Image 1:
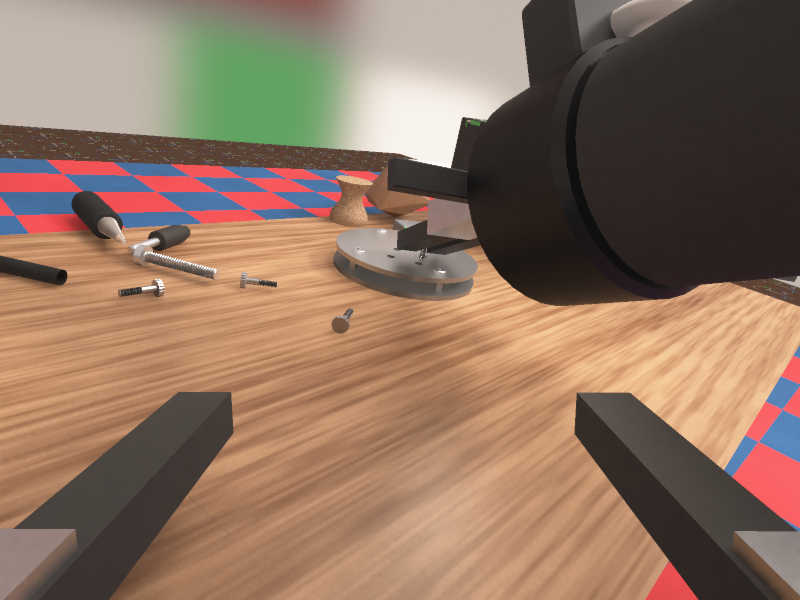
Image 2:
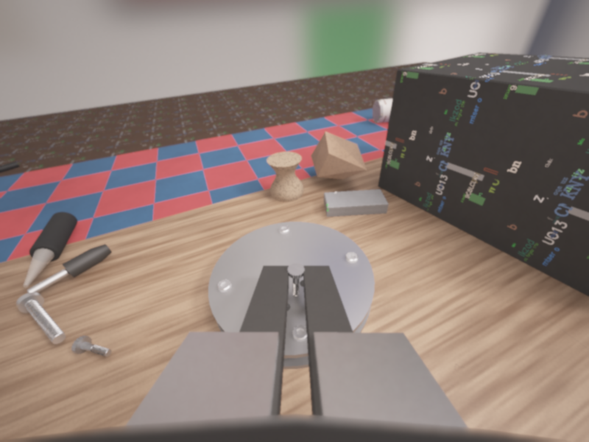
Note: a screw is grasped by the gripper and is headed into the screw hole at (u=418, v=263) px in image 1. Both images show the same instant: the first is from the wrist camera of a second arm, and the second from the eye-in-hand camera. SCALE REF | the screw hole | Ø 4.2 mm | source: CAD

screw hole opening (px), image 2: (285, 307)
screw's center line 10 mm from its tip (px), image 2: (296, 278)
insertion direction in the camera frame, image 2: [0.06, 0.78, 0.62]
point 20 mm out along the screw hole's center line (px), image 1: (426, 226)
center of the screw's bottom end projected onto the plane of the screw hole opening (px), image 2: (296, 294)
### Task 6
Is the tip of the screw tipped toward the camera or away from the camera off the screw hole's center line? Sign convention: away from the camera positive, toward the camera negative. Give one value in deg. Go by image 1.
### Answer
-4
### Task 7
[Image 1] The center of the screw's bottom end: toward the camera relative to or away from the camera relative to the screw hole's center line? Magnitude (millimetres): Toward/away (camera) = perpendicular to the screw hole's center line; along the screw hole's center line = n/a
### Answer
away, 8.0 mm
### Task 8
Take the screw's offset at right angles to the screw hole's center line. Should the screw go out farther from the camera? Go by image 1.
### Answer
No
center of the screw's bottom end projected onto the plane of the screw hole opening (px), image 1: (421, 259)
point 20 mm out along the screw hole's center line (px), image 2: (281, 277)
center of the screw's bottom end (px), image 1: (421, 259)
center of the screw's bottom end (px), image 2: (296, 293)
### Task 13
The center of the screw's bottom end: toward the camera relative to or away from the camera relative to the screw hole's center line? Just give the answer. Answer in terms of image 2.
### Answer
away
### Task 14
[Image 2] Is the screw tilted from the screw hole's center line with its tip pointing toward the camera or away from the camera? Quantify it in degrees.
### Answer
toward, 2°
